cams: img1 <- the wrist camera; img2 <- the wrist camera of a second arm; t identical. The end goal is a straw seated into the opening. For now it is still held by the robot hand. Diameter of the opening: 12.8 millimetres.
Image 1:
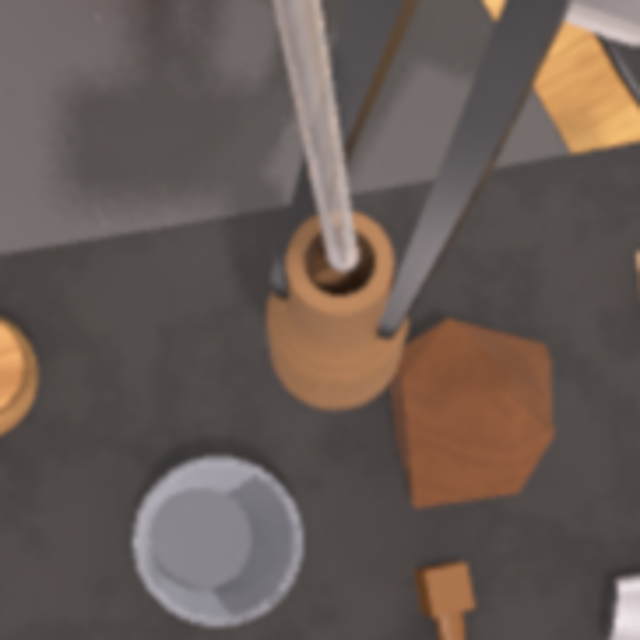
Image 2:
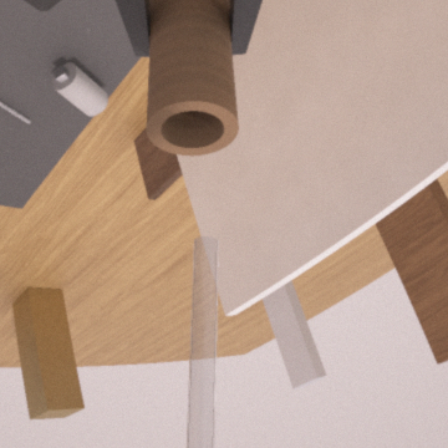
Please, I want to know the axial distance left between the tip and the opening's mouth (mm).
22.3
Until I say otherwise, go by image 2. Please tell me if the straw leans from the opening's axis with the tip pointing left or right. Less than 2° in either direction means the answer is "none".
Right
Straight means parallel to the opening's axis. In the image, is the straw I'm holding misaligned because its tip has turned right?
Yes
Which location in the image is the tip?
(206, 241)
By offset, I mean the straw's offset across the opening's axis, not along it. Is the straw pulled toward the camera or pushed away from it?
pushed
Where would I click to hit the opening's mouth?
(192, 130)
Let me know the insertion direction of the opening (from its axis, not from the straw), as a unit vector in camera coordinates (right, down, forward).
[-0.03, -0.76, 0.65]
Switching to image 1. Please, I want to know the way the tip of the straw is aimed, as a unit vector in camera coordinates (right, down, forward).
[0.08, 0.41, 0.91]
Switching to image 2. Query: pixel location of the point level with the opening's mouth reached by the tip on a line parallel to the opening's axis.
(202, 142)
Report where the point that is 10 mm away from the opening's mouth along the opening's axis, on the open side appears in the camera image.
(193, 172)
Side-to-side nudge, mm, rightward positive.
-1.9 mm
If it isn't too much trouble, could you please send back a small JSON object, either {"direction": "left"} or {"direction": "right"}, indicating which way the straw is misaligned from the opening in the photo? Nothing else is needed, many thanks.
{"direction": "right"}
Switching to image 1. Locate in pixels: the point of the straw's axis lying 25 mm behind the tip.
(335, 212)
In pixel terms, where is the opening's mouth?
(340, 261)
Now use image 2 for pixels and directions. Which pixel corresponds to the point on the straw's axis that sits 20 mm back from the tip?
(203, 346)
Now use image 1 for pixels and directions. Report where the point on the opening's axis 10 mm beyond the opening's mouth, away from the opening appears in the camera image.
(340, 246)
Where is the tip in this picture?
(343, 256)
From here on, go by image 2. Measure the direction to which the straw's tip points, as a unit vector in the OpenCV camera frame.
[0.03, -0.78, 0.63]
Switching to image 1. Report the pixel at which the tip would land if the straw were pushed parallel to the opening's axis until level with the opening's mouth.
(341, 288)
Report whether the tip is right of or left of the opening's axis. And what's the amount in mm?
0.2 mm right
